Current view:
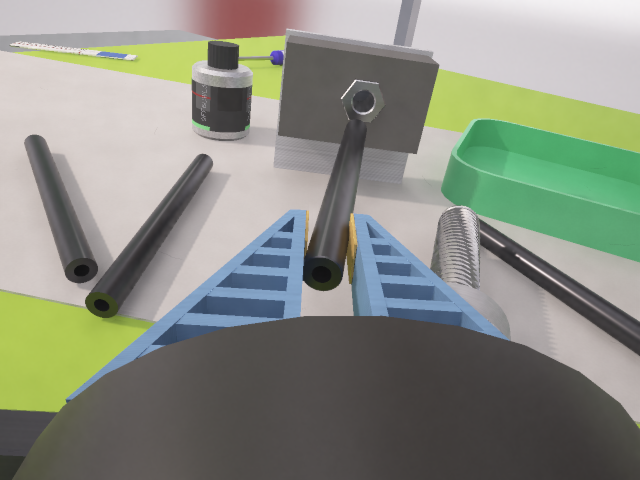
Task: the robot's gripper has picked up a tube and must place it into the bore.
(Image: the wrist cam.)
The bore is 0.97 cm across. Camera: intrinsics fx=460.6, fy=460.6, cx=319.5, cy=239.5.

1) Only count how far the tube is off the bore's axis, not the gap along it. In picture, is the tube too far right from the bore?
No
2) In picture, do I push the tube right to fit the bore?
Yes
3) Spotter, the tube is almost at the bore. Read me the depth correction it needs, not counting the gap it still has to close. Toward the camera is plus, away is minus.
+7.4 mm
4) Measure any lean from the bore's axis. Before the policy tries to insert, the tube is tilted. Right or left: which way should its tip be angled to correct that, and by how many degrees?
Left, 7.0 degrees
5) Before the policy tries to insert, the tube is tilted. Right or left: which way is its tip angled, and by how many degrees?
Right, 7.0 degrees
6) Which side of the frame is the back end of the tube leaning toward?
Left
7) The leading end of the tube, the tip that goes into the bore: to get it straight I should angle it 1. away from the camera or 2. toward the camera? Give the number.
2
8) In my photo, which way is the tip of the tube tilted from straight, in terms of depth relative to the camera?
Away from the camera
